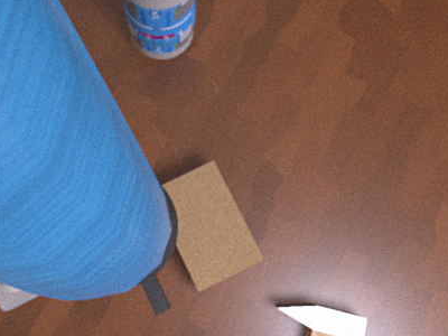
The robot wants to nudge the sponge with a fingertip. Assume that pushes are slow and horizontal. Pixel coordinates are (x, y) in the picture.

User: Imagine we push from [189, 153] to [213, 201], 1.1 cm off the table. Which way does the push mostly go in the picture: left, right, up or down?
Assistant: down

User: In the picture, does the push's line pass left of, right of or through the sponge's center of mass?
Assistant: Right of it

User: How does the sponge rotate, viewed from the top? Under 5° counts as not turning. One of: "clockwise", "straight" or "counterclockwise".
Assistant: clockwise
